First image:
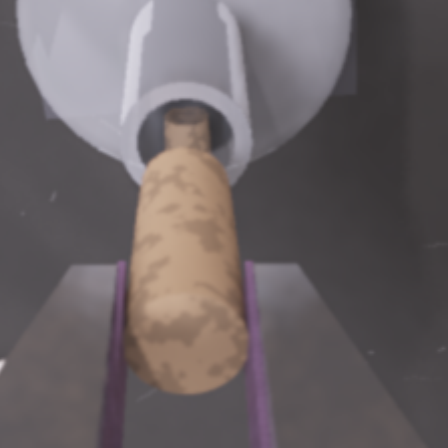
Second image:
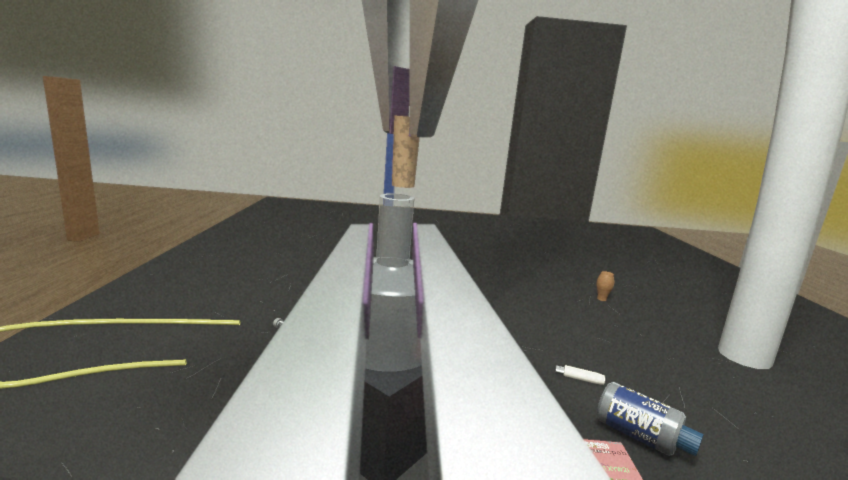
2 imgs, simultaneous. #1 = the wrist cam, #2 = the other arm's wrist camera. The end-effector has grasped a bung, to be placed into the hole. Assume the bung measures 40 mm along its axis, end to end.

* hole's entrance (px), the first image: (185, 143)
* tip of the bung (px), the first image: (185, 187)
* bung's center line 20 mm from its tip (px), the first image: (185, 258)
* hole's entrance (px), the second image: (397, 196)
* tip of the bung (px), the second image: (403, 185)
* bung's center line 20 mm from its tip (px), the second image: (405, 151)
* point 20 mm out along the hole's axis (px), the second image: (399, 162)
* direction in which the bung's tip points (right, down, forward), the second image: [-0.08, 0.96, 0.27]
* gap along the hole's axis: 6 mm
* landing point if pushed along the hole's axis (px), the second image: (402, 196)
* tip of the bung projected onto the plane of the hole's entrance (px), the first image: (185, 167)

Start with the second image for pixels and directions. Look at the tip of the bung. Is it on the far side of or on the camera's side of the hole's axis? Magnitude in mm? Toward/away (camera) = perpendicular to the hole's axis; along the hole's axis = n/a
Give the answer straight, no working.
3 mm to the far side

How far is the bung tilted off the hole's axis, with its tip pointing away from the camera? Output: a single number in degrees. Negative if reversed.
0

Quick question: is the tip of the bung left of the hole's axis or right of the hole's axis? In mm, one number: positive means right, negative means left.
3

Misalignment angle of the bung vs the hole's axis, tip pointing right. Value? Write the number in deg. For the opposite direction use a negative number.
0

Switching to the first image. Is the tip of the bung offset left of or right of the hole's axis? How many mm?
0 mm
